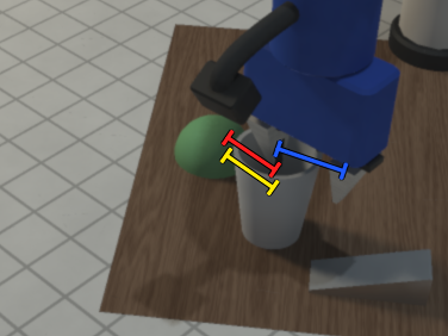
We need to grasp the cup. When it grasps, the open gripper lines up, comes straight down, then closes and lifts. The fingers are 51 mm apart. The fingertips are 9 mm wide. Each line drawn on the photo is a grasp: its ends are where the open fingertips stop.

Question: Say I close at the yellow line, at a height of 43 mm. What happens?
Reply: It's held firmly, and lifts cleanly.
